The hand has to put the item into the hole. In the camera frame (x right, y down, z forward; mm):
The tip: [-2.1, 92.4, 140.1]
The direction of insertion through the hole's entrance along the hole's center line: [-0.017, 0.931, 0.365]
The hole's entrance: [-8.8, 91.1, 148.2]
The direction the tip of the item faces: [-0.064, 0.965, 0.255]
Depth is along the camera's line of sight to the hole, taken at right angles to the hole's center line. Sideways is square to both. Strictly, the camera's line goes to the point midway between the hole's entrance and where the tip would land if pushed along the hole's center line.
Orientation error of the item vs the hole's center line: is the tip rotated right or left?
left

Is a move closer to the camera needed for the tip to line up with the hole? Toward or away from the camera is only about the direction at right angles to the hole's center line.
no

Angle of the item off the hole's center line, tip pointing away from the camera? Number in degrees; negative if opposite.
-6

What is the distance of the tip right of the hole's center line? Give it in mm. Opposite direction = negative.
6.4
